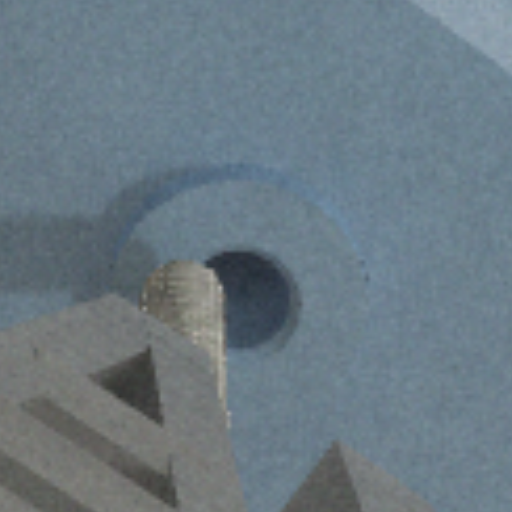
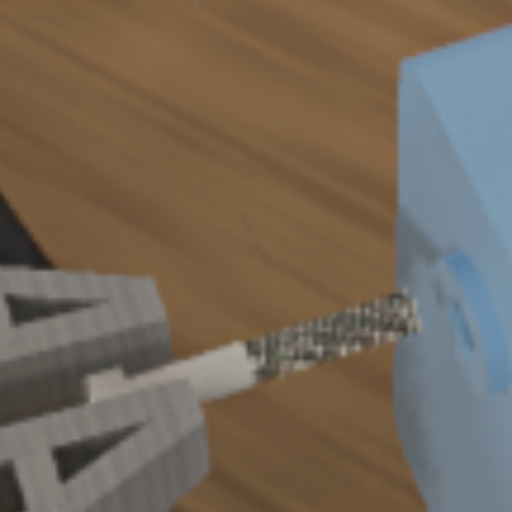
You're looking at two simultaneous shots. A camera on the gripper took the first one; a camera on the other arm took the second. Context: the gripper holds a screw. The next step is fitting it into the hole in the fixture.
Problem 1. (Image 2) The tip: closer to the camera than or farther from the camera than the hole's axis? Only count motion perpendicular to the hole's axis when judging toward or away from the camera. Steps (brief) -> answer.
Image 2: tip at (413, 310), hole at (460, 327)
Image 1: tip at (182, 298), hole at (237, 305)
Let g be the gap along the axis, d the offset away from image 2's camera, and s the offset downward in image 2
s ≈ -2.8 mm
In image 2 it looks 3.5 mm out along the axis: 0.98 g + 0.22 d = 3.5
In image 1 it looks -2.6 mm across the axis (right is positive): -0.91 d + 0.42 s = -2.6
Solving: g = 3.2 mm, d = 1.6 mm
So: farther
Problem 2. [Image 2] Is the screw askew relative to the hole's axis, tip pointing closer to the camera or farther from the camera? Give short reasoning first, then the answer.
If it were straight, the screw would be seen about 78° from end-on
It's seen about 77° from end-on
Its rear end leans 78 - 77 = 1° closer to the camera, so its tip points farther from the camera
So: farther
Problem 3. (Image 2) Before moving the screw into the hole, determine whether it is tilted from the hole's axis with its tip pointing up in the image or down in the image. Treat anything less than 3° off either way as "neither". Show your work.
Tip at (413, 310)
10 mm back along its center line: (308, 344)
If it were straight, that would be at (309, 348)
The difference has a component of 3.5 px up in the image
At about 11.68 px/mm, that's 3.5 / 11.68 = 0.3 mm
Its rear end leans asin(0.3 / 10) = 2° that way, so its tip points down in the image
So: neither
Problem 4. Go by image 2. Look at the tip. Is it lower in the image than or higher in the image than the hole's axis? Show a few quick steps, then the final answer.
Tip at (413, 310), hole at (460, 327)
Gap along the axis ≈ 3.2 mm
Pushed straight in, it lands at (446, 298)
Its miss has a component of 32.4 px up in the image
Scale that way ≈ 11.54 px/mm
Offset = 32.4 / 11.54 = 2.8 mm
So: higher
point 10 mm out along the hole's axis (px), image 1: (239, 403)
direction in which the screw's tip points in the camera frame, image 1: [-0.01, -0.12, 0.99]
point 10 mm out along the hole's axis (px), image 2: (356, 365)
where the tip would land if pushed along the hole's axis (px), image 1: (183, 268)
